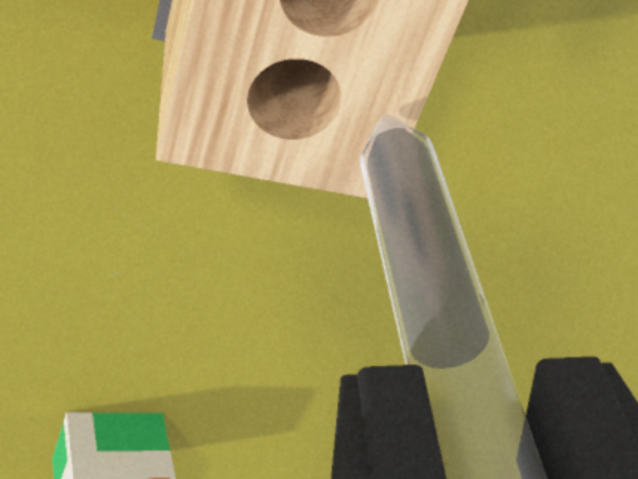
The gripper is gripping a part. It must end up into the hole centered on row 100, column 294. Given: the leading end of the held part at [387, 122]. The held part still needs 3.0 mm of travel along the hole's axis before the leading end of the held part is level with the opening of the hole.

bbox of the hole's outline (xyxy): [247, 58, 341, 139]
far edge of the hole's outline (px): [304, 138]
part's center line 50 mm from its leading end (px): [454, 360]
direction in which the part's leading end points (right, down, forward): [-0.09, -0.62, 0.78]
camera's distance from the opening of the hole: 14.3 cm
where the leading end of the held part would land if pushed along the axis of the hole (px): [384, 111]
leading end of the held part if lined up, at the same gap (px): [295, 110]
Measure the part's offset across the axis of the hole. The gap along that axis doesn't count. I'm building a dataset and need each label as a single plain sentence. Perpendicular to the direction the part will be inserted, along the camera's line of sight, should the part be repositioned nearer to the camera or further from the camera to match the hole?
It should be repositioned nearer to the camera.
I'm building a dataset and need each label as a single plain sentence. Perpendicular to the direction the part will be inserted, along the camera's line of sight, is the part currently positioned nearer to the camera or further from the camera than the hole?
It is positioned further from the camera.
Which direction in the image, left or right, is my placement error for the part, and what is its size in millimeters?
Right, 14 mm
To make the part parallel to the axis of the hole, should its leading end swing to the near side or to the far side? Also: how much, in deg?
0°
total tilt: 0°
